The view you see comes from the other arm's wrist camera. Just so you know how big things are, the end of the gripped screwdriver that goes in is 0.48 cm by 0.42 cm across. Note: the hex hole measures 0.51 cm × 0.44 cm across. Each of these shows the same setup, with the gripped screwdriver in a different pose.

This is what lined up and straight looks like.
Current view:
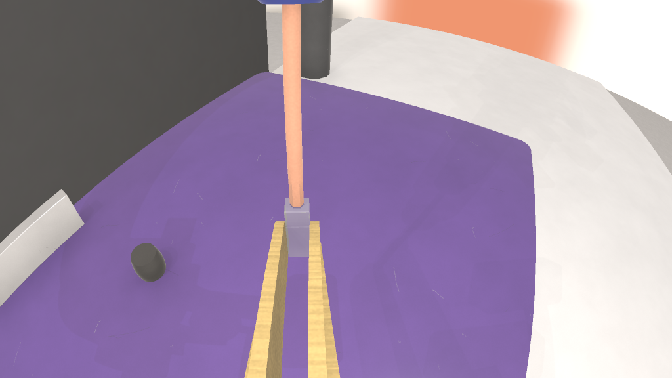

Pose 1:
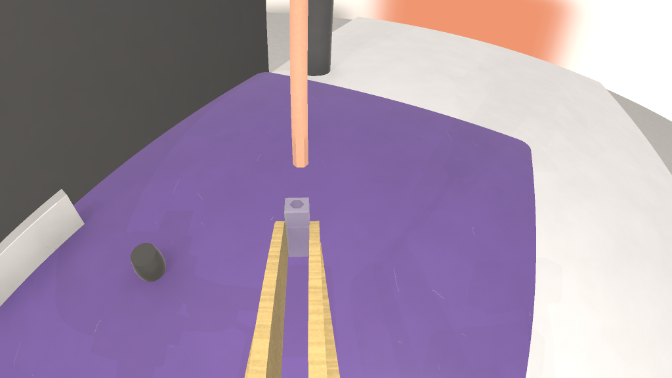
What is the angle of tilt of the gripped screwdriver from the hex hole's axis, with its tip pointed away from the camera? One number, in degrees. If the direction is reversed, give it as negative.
-5

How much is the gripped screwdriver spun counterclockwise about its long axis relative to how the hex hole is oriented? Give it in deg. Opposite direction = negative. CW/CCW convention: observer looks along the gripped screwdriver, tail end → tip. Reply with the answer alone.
0

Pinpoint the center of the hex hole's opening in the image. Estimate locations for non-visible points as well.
(296, 204)

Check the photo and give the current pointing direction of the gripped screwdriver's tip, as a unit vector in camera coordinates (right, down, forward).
[-0.03, 0.84, 0.54]

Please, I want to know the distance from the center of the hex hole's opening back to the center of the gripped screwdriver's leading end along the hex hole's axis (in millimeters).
17.0 mm

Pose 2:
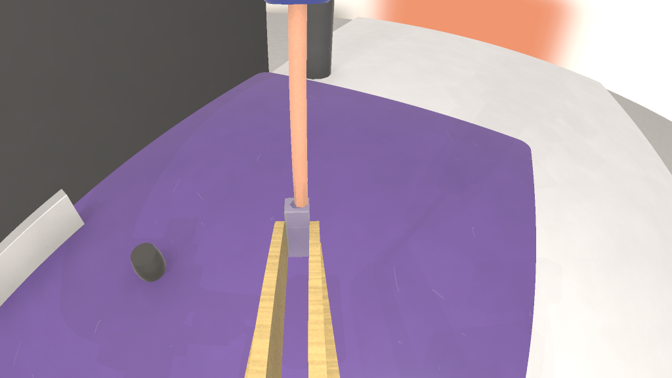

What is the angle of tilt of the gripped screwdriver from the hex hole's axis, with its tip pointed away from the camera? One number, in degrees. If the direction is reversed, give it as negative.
0

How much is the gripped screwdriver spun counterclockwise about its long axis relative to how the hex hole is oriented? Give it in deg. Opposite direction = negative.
-11

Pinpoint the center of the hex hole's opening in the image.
(296, 204)

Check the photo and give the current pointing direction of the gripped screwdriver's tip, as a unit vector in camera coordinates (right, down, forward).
[-0.04, 0.79, 0.62]

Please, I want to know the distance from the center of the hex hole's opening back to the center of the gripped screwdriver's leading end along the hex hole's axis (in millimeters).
0.2 mm

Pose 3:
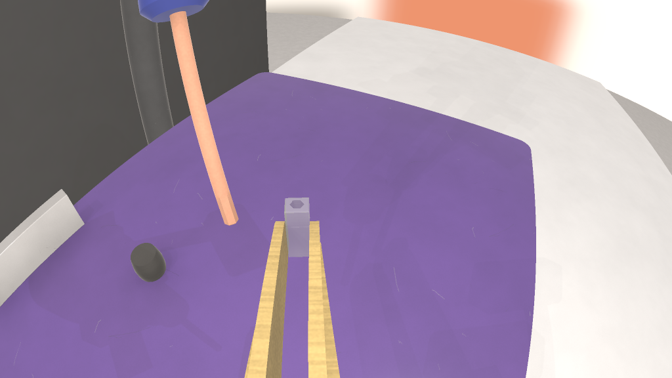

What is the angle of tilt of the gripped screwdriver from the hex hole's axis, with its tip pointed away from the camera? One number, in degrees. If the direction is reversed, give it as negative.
-16

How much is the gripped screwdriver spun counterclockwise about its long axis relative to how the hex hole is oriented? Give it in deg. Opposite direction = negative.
+21

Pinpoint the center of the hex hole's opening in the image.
(296, 204)

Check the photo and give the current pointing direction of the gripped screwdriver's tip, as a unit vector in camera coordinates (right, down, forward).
[0.16, 0.90, 0.41]

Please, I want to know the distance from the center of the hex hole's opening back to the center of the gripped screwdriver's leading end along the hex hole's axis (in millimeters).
2.2 mm

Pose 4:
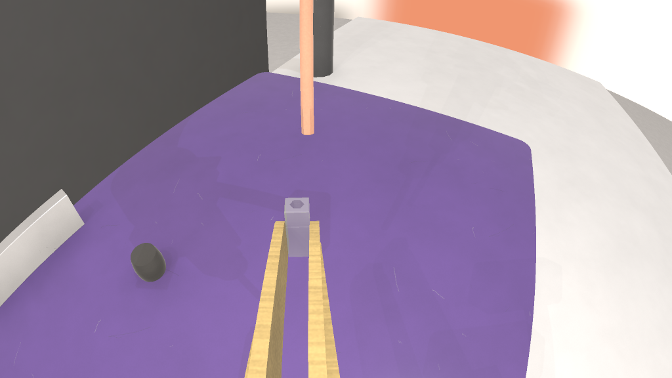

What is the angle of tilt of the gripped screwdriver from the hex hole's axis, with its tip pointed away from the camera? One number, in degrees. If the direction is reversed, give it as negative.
-13

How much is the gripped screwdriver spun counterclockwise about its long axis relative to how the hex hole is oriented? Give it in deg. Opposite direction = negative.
-9

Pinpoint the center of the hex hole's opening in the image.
(296, 204)

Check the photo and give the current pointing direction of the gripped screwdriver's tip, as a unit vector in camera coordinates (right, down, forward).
[-0.01, 0.91, 0.42]

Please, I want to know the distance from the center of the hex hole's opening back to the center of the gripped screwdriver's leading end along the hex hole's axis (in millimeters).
15.2 mm

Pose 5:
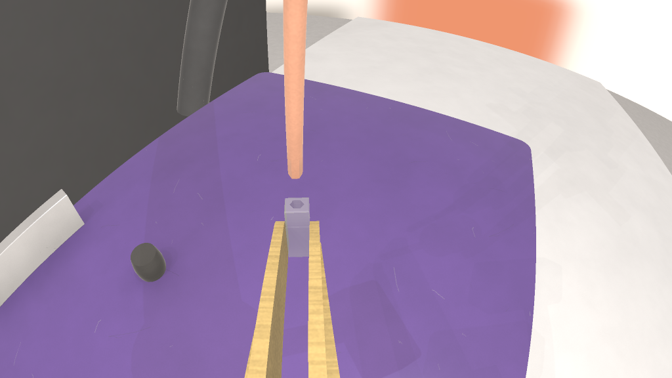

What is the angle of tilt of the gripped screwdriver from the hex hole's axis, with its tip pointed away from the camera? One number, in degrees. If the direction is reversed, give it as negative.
+21

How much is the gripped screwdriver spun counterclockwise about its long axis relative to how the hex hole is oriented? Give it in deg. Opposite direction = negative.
+2

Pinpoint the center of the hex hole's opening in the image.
(296, 204)

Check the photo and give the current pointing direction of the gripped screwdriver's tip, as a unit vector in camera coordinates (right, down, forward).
[-0.10, 0.52, 0.85]

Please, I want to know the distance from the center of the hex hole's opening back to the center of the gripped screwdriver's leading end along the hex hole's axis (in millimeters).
11.6 mm
